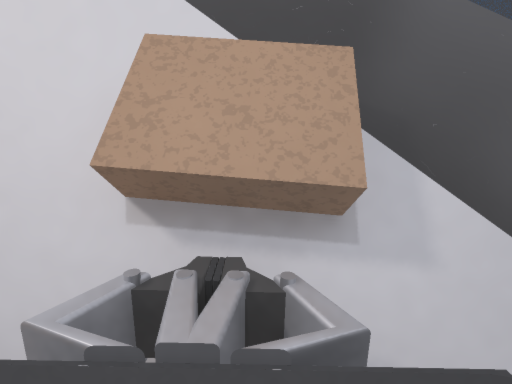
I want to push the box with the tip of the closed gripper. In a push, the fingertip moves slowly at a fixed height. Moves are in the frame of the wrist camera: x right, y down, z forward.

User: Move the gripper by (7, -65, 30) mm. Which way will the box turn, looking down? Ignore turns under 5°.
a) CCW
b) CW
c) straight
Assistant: c

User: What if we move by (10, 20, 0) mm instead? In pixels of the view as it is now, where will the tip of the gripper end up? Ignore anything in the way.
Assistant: (246, 340)

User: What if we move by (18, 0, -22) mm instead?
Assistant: (273, 313)

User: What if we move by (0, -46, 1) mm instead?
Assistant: (220, 159)
